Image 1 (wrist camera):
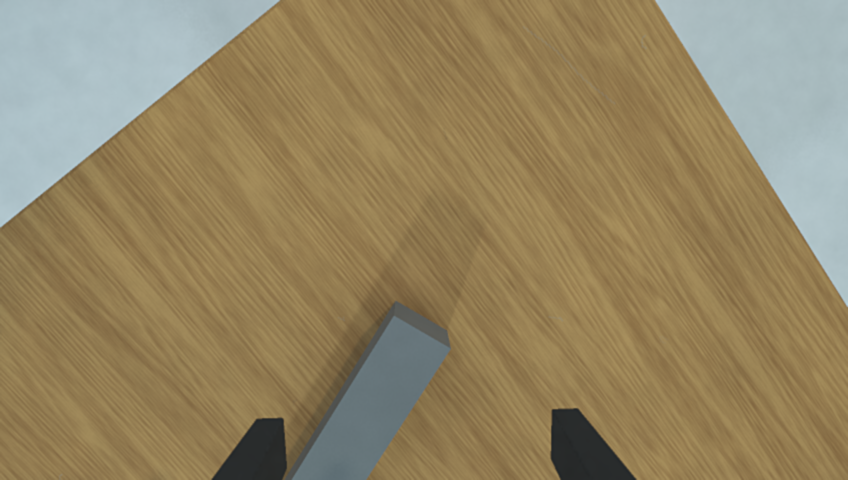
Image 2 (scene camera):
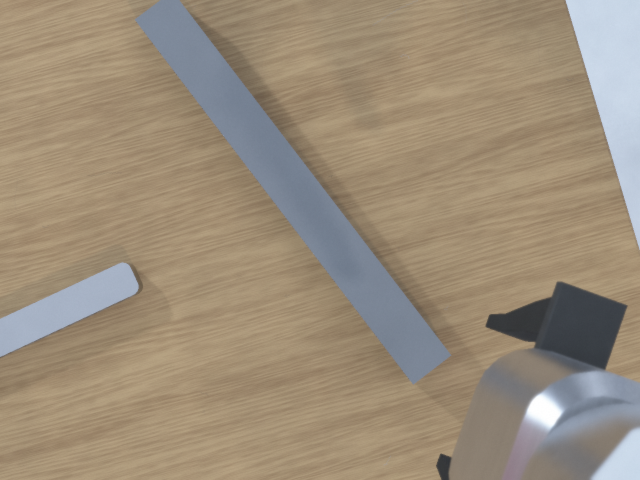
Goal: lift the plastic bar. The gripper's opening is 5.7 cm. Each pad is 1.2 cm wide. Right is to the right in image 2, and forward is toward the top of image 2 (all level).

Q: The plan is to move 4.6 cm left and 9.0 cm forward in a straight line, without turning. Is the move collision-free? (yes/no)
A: yes
